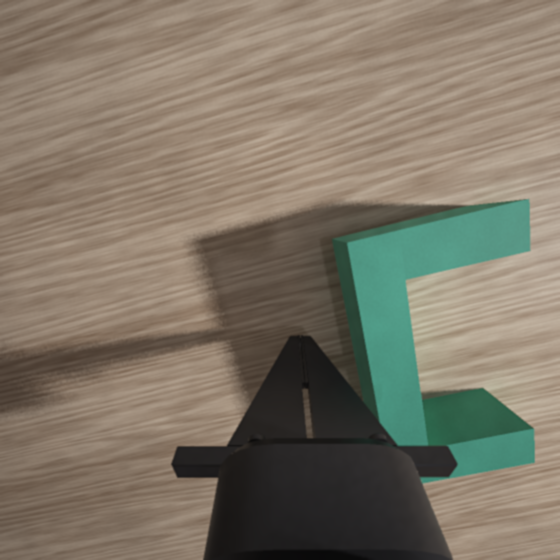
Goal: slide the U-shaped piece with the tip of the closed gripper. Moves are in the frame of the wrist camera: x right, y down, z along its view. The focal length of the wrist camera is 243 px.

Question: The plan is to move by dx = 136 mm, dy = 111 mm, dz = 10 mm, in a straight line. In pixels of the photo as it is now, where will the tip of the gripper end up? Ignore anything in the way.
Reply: (536, 528)

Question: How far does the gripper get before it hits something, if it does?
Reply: About 30 mm
